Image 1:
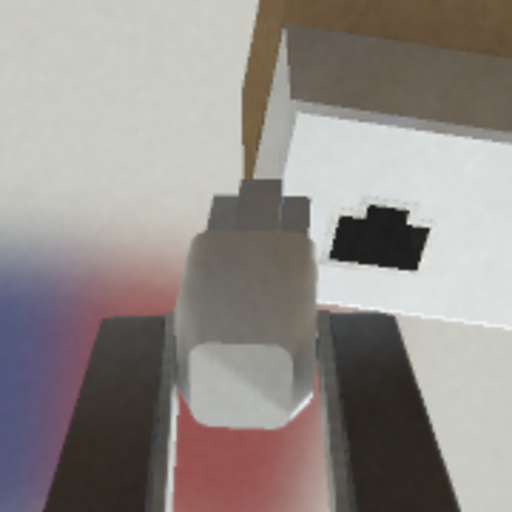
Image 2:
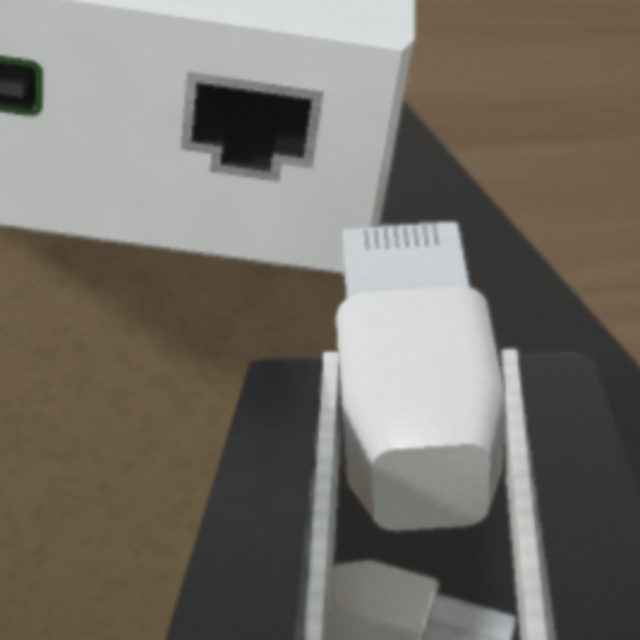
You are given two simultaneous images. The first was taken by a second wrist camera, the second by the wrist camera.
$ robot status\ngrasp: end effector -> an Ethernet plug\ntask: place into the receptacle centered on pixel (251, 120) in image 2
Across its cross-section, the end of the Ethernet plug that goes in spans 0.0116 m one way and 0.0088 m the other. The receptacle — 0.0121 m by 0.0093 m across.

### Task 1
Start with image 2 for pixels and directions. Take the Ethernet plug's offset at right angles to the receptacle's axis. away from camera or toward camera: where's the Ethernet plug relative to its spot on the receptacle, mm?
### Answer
away from camera, 8 mm
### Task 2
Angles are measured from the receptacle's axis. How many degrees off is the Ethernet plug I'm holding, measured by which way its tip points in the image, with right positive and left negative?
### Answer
-5°
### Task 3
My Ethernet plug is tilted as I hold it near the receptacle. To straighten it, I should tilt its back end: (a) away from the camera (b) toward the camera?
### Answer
b
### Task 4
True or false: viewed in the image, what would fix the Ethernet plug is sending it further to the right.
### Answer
False
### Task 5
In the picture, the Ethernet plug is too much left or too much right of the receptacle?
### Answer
Too much right
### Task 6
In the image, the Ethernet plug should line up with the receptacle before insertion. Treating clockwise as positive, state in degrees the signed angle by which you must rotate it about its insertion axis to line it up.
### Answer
+11°
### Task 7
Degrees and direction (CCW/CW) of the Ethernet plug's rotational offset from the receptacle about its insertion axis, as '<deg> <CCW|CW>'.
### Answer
11 CCW
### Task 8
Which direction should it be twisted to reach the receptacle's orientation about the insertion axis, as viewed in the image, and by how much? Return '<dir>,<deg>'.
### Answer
clockwise,11
